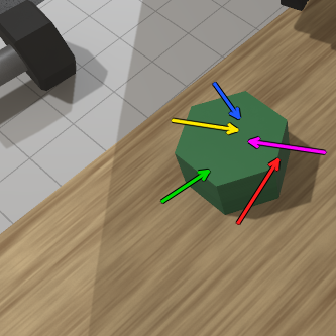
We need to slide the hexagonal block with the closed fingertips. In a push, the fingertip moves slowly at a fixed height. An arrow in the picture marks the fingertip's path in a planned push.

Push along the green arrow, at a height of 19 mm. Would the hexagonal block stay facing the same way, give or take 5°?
Yes.
